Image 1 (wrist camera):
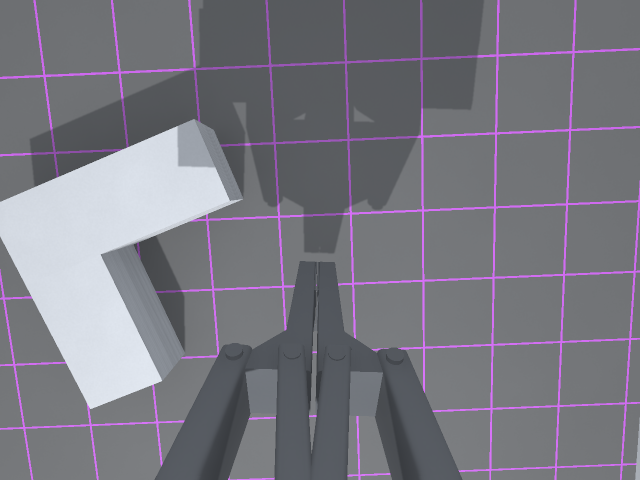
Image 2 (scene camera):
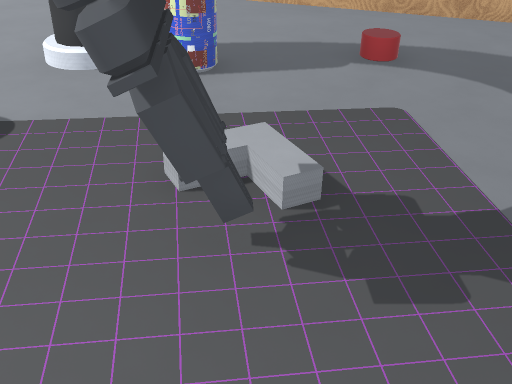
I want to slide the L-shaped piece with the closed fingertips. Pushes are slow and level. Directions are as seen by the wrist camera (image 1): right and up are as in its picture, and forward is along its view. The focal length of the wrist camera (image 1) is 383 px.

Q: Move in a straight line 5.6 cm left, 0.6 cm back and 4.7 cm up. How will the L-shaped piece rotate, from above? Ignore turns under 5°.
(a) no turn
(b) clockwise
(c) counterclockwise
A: c

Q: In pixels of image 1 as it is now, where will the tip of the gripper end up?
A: (159, 153)

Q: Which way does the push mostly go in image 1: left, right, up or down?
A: left

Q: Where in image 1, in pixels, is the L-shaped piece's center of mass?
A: (120, 251)

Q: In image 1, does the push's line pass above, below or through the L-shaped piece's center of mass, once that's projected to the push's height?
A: Above it
